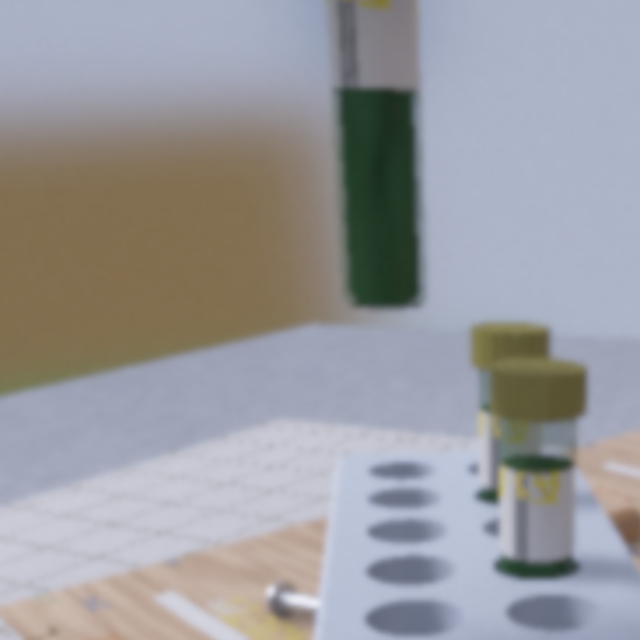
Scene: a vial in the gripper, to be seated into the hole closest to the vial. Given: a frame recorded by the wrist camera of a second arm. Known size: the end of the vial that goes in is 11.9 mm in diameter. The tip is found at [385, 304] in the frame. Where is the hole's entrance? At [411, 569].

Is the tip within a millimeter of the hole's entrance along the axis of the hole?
No

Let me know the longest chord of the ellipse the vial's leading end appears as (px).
75 px

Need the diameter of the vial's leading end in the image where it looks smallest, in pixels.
9 px

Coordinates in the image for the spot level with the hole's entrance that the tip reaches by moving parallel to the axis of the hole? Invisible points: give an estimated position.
[395, 573]

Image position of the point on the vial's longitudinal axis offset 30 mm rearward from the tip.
[375, 76]

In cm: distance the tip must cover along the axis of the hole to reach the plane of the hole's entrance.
4.14 cm

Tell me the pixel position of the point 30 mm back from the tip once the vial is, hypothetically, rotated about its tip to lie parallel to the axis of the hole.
[376, 76]

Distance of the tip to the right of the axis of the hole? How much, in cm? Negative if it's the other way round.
-0.25

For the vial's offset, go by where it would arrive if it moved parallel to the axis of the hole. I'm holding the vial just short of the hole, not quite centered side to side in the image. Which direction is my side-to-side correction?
Rightward.

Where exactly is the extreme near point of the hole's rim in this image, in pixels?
[412, 585]
